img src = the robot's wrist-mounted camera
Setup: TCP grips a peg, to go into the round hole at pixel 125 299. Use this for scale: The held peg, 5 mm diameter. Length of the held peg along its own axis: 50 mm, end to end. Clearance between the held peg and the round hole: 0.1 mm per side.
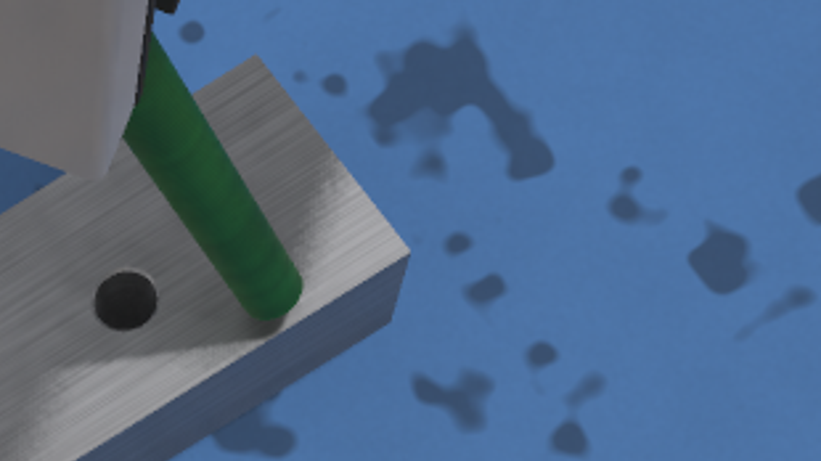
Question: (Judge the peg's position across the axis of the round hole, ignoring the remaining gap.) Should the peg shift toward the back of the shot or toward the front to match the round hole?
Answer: Toward the back

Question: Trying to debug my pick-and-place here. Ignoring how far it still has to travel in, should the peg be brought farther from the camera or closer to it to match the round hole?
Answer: Farther

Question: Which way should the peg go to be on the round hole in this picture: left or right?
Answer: left

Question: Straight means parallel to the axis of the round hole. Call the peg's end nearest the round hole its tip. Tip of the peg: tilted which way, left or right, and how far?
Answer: 20.2° to the right

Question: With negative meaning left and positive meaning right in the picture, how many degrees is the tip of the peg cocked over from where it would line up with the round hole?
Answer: 20.2°

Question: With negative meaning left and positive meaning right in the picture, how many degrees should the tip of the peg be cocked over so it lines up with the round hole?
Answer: -20.2°

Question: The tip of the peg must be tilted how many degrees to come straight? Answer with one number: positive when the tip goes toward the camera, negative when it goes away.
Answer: -10.3°

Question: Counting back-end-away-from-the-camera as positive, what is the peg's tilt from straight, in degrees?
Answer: 10.3 degrees
